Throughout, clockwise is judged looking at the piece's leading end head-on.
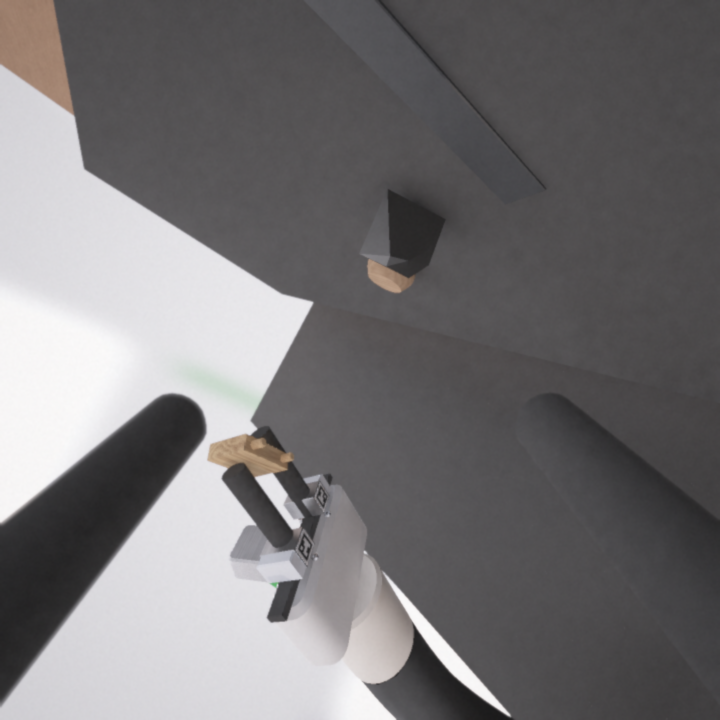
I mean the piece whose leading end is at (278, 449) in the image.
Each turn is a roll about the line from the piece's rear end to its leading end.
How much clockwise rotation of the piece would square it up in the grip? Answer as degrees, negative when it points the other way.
31

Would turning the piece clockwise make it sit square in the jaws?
Yes
